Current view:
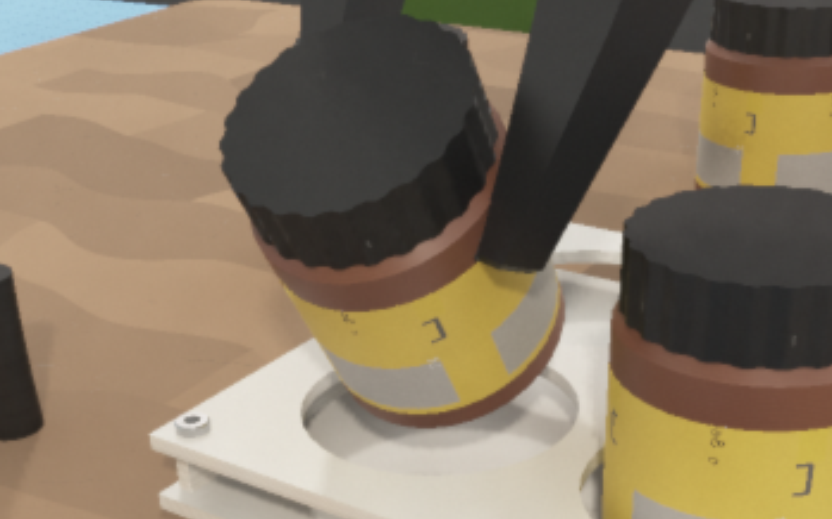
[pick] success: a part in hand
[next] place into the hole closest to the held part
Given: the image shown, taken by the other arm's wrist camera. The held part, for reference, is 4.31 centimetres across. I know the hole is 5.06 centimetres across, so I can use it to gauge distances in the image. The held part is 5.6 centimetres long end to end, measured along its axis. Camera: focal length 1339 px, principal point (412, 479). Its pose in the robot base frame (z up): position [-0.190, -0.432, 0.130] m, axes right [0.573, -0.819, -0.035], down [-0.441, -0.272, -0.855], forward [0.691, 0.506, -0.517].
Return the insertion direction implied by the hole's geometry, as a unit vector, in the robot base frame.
[0.00, 0.00, -1.00]

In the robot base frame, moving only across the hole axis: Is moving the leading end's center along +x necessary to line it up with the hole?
No

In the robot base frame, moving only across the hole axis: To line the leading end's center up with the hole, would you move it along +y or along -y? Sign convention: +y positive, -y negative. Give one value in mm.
-2.3

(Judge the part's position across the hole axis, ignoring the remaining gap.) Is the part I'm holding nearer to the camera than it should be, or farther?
It's farther than it should be.

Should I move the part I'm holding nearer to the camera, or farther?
I should move it nearer.

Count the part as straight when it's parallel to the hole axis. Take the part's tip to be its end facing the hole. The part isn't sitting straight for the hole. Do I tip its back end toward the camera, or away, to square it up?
Away

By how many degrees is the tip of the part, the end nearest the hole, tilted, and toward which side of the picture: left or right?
16° to the right

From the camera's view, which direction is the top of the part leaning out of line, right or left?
Left

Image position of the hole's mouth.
(439, 404)

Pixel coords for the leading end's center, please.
(451, 335)

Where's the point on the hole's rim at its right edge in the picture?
(578, 400)

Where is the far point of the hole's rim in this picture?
(438, 344)

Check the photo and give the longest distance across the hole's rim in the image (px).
278 px

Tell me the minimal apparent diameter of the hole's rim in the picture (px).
131 px

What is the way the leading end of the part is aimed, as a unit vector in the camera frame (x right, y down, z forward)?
[0.31, 0.51, 0.80]

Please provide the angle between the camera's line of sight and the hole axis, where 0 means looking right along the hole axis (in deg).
62°

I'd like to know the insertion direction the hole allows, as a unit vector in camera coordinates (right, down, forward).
[0.04, 0.86, 0.52]

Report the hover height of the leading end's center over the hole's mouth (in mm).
10.1 mm

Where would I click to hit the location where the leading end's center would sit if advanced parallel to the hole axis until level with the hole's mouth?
(452, 384)

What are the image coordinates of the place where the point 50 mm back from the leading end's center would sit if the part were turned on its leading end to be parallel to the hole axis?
(445, 56)
